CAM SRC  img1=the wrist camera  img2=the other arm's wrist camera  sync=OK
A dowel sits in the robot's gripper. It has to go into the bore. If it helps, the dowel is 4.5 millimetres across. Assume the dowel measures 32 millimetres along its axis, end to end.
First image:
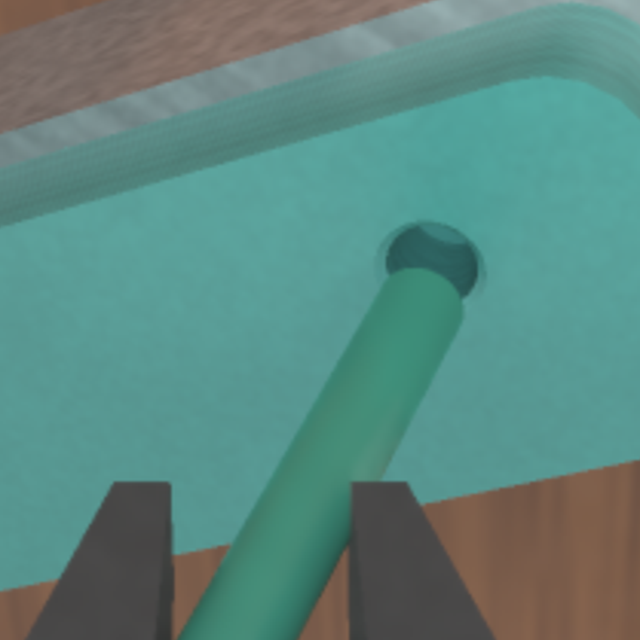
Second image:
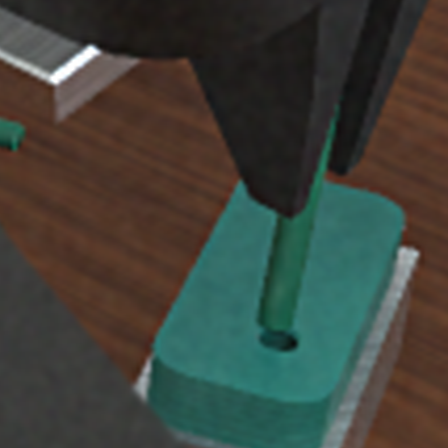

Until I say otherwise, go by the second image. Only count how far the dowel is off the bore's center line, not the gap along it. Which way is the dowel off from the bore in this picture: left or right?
left

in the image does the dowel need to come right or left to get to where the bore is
right

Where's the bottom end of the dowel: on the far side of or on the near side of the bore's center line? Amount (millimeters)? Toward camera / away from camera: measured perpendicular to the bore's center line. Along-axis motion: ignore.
1 mm to the far side

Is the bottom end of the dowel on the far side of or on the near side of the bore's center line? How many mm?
1 mm to the far side

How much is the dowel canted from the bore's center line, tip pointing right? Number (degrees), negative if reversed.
-2

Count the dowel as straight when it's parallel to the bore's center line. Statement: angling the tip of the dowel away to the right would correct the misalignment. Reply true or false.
true

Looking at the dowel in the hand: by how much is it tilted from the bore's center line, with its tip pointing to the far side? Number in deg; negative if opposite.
-6

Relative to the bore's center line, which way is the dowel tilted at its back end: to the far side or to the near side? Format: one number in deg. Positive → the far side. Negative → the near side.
+6
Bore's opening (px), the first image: [430, 271]
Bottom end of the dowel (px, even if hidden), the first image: [424, 299]
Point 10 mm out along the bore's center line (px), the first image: [391, 379]
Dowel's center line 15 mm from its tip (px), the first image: [330, 472]
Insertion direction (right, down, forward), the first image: [0.22, -0.63, 0.74]
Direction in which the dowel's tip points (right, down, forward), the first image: [0.32, -0.63, 0.70]
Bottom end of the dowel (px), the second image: [273, 326]
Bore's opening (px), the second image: [278, 337]
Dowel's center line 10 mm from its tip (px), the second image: [288, 255]
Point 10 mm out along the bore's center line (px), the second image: [289, 270]
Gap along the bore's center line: 1 mm
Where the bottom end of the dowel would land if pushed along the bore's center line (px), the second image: [272, 334]
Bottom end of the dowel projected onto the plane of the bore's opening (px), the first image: [428, 288]
